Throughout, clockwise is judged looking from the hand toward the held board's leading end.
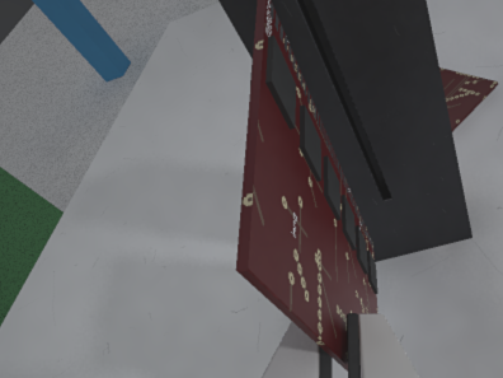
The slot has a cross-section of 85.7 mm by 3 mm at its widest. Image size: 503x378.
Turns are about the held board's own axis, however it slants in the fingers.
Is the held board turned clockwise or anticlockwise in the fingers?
Anticlockwise
